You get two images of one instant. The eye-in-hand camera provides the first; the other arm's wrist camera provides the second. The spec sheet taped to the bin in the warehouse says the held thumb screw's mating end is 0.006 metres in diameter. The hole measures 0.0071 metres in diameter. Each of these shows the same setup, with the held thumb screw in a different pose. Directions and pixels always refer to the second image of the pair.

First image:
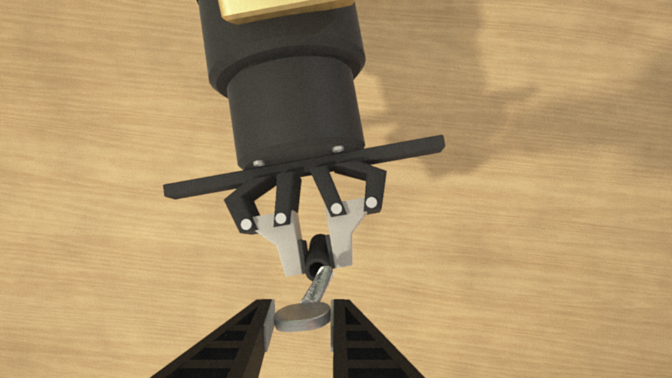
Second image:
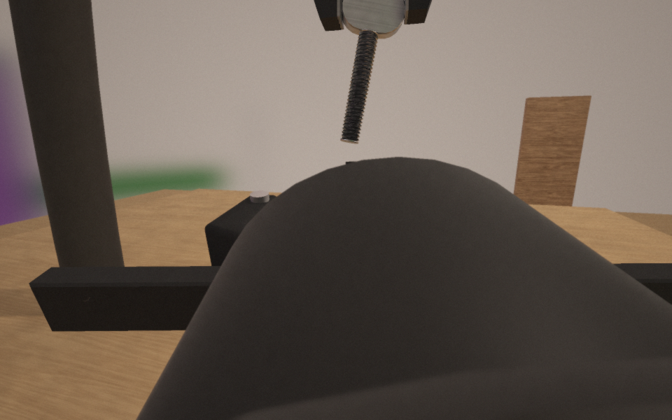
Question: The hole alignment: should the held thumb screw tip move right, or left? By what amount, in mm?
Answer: 4 mm right
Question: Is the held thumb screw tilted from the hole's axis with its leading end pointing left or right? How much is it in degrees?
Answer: 10 deg left
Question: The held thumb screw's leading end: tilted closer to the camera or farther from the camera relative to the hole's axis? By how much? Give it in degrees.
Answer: 1 deg farther
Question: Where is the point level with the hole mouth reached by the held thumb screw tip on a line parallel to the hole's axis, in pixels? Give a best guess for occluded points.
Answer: (349, 161)
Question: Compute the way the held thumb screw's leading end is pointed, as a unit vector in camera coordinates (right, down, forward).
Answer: [-0.18, 0.98, 0.12]

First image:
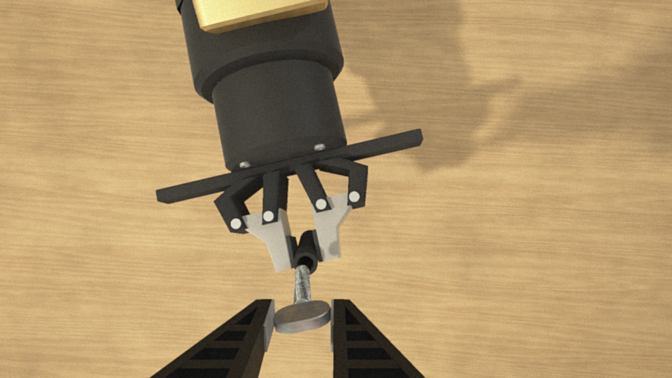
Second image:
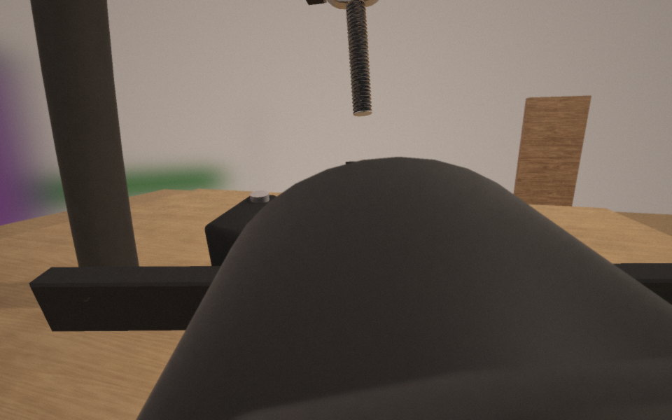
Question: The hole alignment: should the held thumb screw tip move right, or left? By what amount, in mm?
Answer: 0 mm
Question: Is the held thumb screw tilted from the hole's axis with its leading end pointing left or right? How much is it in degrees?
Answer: 4 deg right
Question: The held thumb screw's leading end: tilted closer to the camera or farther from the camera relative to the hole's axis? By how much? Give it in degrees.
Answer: 1 deg closer
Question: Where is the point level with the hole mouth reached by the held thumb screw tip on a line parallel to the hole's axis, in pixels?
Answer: (362, 161)
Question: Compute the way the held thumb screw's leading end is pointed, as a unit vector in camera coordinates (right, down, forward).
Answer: [0.07, 0.99, 0.07]

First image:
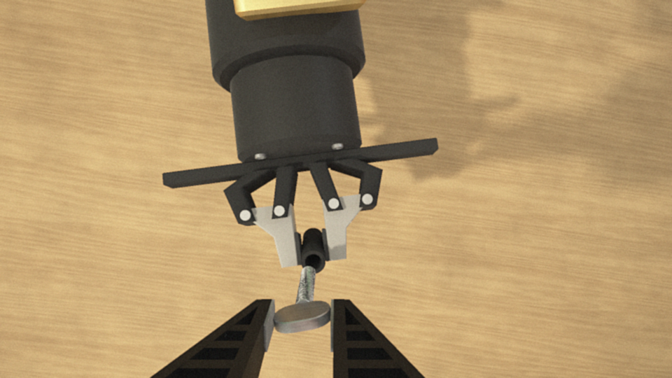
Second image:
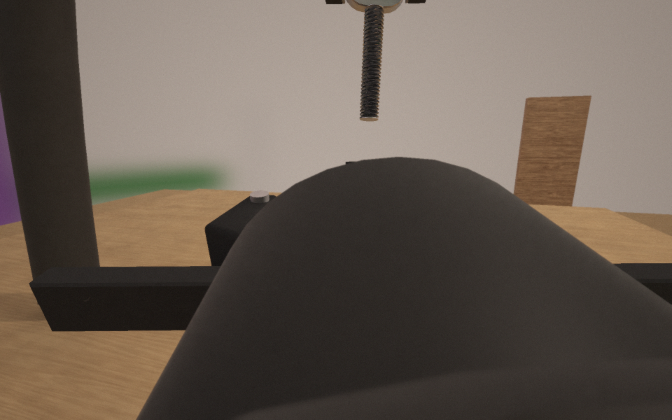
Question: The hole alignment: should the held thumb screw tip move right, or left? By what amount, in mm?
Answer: 2 mm left
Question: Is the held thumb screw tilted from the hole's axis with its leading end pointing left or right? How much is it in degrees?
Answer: 2 deg left
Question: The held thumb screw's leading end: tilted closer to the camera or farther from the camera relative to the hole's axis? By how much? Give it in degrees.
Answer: 0 deg
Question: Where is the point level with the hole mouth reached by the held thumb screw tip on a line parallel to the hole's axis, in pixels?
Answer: (368, 161)
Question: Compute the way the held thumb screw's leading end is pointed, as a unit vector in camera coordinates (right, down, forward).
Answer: [-0.04, 0.99, 0.11]
